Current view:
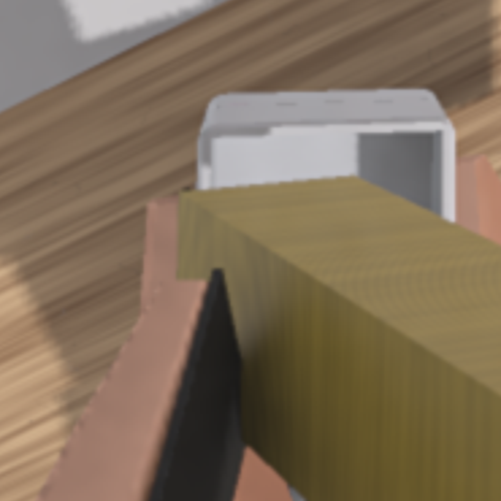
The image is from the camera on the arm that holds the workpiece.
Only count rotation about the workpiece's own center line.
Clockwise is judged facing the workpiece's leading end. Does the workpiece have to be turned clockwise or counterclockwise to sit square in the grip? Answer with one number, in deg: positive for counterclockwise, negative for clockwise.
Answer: -1
